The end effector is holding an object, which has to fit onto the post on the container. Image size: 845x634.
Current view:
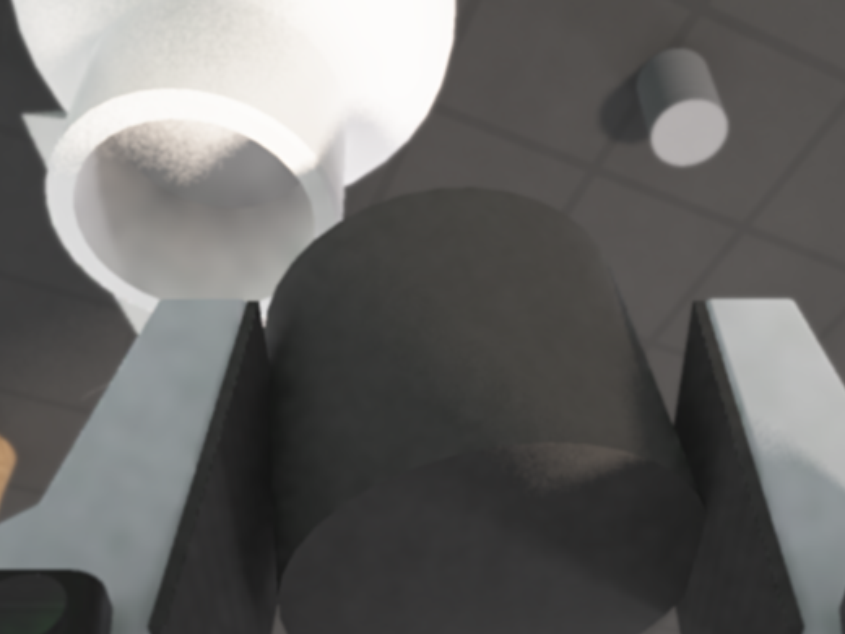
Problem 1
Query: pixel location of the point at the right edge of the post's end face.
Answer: (334,236)
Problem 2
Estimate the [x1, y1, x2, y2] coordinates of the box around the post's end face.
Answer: [51, 98, 335, 322]
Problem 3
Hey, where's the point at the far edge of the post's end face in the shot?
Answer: (199,322)
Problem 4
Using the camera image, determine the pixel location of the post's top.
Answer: (196,221)
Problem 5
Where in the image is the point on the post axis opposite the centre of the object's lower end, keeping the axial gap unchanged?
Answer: (178,312)
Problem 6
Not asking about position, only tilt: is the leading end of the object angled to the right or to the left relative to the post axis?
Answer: left
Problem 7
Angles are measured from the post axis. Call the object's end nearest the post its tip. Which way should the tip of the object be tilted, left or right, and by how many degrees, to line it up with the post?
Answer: Right, 6.9 degrees
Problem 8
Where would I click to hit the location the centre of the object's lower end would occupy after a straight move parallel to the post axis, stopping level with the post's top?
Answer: (440,243)
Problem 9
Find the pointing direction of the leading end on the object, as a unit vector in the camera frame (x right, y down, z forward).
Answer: [-0.17, -0.74, 0.65]
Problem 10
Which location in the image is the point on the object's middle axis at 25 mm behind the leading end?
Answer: (496,572)
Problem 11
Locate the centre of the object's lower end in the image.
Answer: (443,333)
